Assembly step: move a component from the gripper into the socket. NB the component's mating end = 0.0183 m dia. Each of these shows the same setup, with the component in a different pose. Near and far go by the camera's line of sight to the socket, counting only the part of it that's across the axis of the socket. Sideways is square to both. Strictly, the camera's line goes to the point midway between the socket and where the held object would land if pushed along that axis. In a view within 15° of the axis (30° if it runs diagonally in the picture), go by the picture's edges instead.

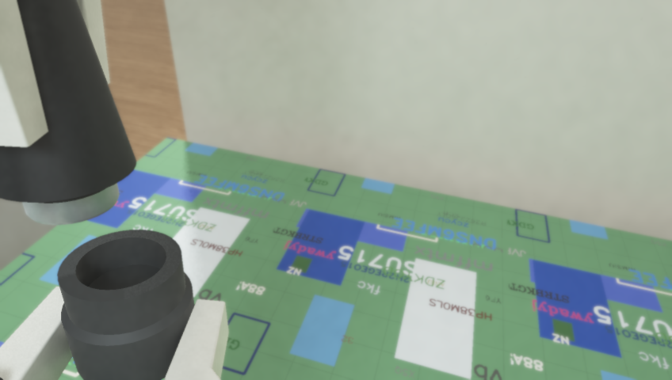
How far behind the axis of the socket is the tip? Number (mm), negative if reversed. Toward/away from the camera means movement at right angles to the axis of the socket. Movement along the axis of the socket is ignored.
+9.5
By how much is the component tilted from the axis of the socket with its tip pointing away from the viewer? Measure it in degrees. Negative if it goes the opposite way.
-2
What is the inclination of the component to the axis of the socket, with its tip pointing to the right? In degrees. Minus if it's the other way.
+1
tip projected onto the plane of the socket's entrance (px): (85, 246)

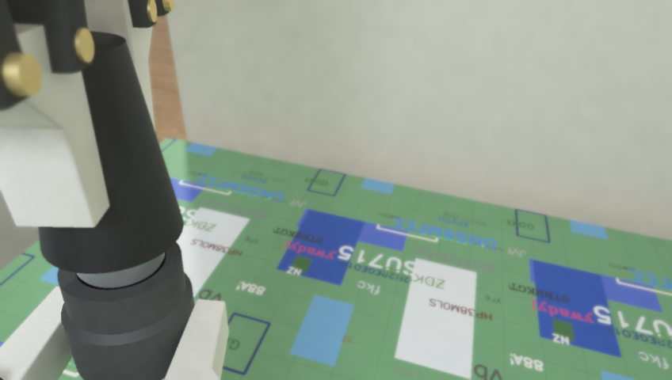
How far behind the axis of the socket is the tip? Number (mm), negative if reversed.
-0.1
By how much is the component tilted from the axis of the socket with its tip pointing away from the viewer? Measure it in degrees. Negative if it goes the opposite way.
+1
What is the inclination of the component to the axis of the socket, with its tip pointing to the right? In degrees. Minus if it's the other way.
0
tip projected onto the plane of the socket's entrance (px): (122, 262)

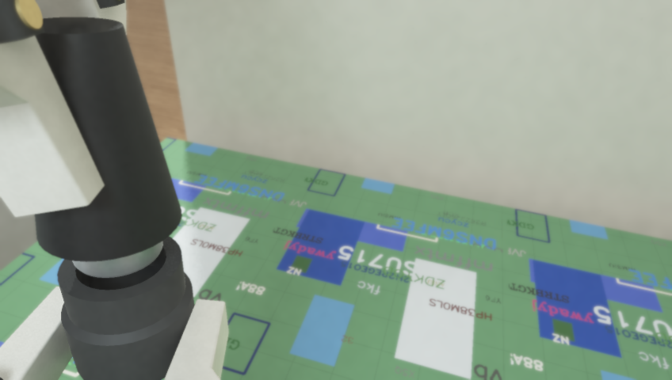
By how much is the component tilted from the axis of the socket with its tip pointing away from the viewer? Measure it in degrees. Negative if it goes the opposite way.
0
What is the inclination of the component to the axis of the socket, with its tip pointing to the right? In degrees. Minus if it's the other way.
0
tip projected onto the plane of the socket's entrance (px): (121, 261)
